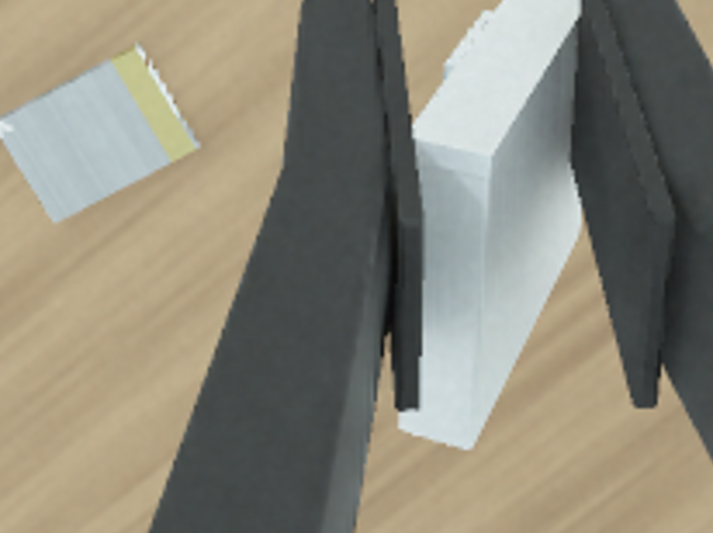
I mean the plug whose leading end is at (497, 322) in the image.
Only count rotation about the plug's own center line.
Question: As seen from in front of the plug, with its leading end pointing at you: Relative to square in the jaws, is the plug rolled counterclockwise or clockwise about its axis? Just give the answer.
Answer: counterclockwise

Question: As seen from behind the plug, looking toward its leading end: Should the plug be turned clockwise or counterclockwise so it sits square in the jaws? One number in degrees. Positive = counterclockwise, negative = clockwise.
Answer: 24

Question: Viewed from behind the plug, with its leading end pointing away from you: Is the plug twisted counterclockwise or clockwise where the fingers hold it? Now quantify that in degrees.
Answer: clockwise, 24°
